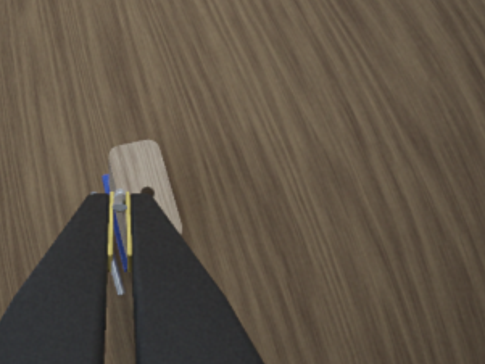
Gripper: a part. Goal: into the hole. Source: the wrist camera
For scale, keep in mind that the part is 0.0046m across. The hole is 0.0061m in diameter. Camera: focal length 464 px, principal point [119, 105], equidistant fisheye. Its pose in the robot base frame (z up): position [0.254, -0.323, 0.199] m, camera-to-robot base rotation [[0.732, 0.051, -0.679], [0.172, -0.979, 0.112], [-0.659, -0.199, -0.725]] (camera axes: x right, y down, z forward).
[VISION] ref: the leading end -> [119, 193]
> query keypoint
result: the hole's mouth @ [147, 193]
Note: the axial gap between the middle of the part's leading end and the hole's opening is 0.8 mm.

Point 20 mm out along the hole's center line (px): [151, 178]
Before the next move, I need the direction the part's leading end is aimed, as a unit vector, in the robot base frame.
[-0.67, -0.01, -0.74]
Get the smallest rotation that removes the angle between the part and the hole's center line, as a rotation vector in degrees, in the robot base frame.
[-15, -2, 13]
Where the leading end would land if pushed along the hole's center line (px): [119, 194]
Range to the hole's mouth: 20.2 cm
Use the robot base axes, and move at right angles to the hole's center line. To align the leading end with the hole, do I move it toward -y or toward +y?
+y
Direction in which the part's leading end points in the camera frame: [0.00, 0.13, 0.99]
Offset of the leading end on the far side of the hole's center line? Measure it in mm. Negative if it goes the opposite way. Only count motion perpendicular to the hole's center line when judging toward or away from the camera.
-2
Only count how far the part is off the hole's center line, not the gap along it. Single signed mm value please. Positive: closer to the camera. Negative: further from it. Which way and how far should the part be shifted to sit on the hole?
-2
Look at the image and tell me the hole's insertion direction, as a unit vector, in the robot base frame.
[-0.59, -0.36, -0.72]
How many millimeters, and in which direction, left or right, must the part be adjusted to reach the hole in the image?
12 mm, right
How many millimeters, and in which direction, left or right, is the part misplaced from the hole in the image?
12 mm, left
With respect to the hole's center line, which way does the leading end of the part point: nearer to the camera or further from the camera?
Further
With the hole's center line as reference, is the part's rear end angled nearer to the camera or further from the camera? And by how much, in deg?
Nearer, 20 degrees
